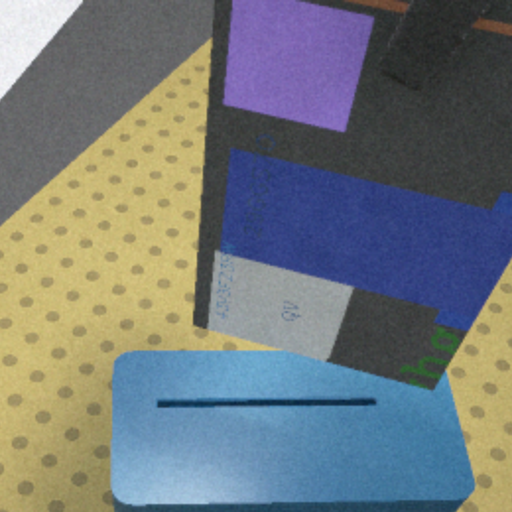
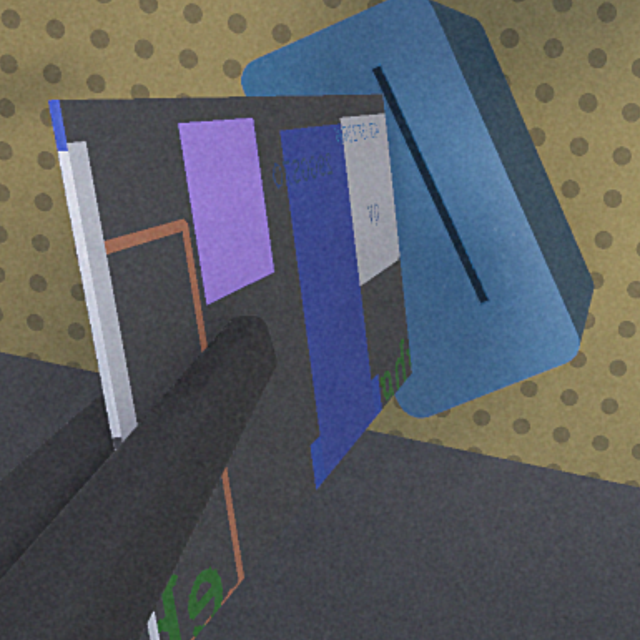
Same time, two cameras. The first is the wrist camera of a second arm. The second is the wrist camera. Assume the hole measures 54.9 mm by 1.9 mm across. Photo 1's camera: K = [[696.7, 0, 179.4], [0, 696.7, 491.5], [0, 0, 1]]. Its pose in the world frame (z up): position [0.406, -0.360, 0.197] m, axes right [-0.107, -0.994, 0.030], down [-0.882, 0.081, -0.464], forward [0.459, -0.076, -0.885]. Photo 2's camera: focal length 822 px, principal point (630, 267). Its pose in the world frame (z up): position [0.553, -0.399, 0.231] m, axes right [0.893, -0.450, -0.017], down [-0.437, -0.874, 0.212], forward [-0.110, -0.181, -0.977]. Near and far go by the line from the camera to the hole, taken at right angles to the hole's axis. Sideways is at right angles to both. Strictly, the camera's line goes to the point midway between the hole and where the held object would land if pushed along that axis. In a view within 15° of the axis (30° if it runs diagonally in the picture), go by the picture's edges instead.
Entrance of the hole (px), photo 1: (267, 402)
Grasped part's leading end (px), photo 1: (310, 356)
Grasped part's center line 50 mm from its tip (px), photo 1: (373, 151)
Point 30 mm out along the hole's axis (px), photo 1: (287, 320)
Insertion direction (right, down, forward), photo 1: [-0.03, 0.46, 0.89]
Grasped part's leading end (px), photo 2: (395, 238)
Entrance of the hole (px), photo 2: (431, 188)
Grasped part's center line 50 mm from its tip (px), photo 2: (283, 305)
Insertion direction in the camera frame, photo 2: [0.02, -0.21, 0.98]
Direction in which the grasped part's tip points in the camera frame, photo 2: [0.02, -0.21, 0.98]
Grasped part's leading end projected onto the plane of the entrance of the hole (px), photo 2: (426, 220)
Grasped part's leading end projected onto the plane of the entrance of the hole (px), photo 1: (292, 414)

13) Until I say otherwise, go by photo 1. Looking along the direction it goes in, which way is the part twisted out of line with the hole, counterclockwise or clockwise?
It's twisted 20° clockwise out of line.

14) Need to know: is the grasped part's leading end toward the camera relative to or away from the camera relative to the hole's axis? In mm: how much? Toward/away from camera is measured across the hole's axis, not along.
Toward, 2 mm

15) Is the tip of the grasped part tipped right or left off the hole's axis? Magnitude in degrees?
0°
